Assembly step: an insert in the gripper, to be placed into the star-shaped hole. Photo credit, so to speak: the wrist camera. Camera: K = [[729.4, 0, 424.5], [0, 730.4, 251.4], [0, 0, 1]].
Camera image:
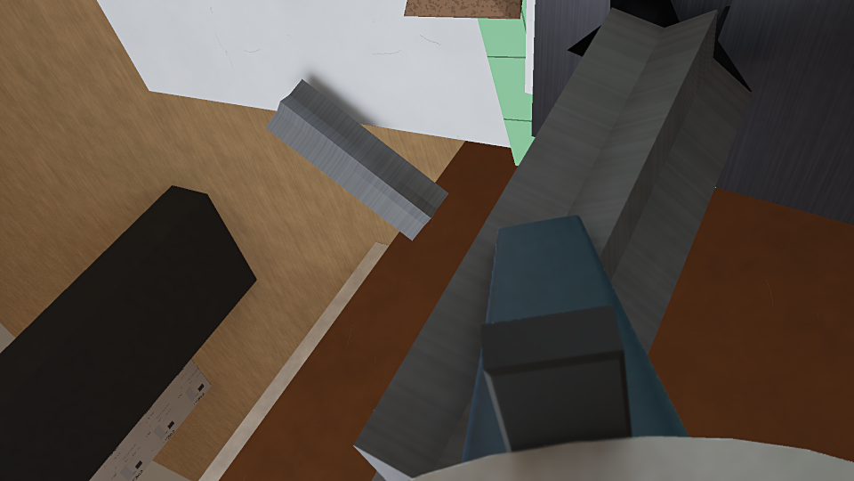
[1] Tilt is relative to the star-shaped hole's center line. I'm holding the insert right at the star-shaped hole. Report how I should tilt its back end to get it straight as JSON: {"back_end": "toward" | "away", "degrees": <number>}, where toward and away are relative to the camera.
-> {"back_end": "toward", "degrees": 5}
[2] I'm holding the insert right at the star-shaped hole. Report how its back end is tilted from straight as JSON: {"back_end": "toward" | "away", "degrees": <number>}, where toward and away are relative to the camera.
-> {"back_end": "away", "degrees": 5}
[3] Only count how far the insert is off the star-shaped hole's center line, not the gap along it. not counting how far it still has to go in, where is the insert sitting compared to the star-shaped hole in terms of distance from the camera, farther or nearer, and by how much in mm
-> nearer, 1 mm
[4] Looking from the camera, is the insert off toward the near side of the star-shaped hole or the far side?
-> Near side
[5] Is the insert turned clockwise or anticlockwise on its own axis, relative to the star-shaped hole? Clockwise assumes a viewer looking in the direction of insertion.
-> Anticlockwise
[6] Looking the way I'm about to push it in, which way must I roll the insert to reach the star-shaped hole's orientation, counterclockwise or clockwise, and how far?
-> Clockwise, 12°.
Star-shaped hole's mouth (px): (659, 43)
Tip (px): (667, 67)
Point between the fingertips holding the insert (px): (552, 299)
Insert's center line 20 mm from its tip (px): (638, 126)
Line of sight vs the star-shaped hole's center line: 35 degrees
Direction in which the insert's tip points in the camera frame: [0.47, -0.75, 0.47]
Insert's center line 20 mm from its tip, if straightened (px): (639, 120)
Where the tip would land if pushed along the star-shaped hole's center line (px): (678, 47)
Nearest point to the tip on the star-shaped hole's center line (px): (648, 64)
